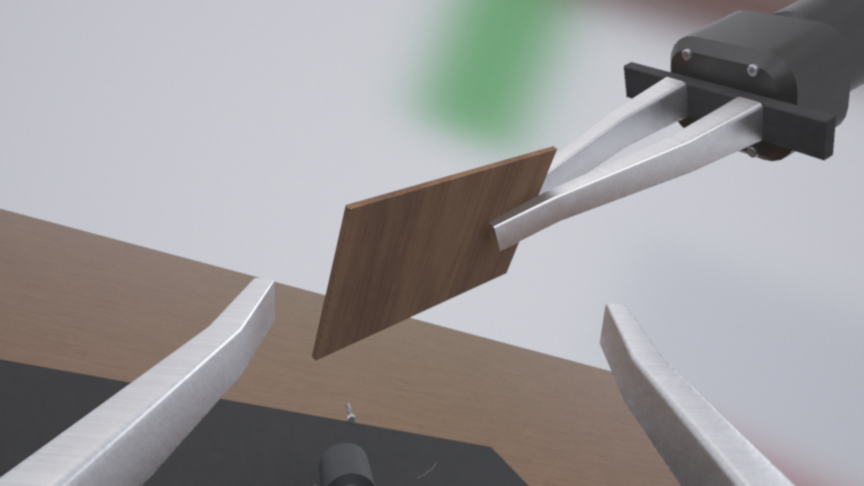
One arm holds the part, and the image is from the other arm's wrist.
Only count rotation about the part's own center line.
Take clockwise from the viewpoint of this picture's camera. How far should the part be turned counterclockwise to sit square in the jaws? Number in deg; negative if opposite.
16
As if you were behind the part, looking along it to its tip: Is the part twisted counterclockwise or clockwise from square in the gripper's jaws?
counterclockwise
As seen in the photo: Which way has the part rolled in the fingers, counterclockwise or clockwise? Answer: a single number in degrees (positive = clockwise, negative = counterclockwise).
16
